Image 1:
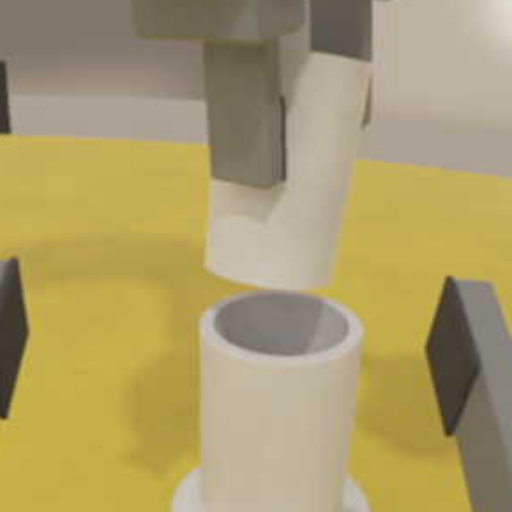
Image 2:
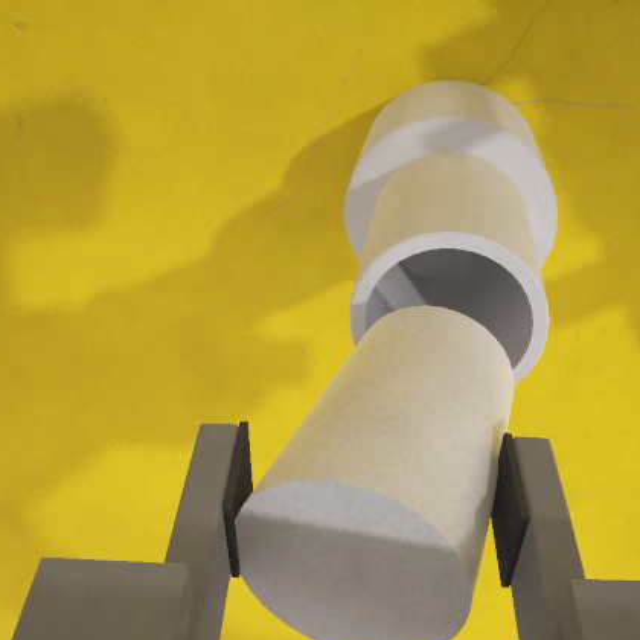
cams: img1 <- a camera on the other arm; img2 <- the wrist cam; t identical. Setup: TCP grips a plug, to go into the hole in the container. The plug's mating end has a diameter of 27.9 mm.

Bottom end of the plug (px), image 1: (268, 271)
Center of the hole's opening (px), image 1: (281, 322)
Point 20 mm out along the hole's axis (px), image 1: (285, 231)
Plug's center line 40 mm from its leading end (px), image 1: (293, 76)
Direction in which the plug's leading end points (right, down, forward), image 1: [-0.11, 0.92, 0.38]
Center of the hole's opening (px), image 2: (448, 325)
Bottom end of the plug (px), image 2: (433, 378)
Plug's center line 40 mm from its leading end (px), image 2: (359, 551)
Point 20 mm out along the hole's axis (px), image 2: (447, 392)
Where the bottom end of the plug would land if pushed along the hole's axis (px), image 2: (435, 347)
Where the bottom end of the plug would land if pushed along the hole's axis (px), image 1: (266, 313)
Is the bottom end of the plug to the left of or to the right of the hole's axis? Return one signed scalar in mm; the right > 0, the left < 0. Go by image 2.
-2.1
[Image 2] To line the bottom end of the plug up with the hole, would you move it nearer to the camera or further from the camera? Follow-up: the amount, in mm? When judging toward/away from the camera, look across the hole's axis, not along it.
Nearer, 4.5 mm
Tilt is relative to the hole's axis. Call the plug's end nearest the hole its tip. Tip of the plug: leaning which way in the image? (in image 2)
Right
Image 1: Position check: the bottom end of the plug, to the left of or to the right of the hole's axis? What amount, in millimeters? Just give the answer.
Left, 3.2 mm
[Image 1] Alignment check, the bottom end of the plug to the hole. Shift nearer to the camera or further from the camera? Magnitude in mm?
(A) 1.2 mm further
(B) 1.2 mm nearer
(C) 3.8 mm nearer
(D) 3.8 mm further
C
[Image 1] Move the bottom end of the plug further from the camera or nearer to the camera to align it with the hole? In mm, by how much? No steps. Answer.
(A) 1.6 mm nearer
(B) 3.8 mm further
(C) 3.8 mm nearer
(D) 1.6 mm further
C
